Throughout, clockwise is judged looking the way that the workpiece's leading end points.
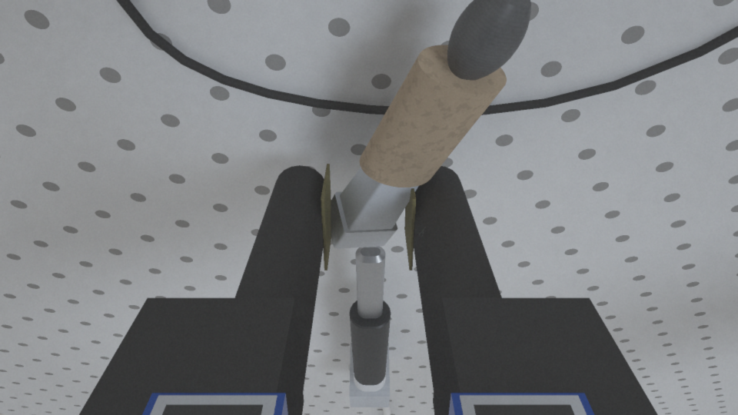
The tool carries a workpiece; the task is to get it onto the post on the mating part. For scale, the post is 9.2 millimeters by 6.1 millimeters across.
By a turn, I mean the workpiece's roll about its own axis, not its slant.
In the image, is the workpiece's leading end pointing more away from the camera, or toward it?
away
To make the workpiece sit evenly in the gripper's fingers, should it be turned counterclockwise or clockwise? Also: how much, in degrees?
15° clockwise
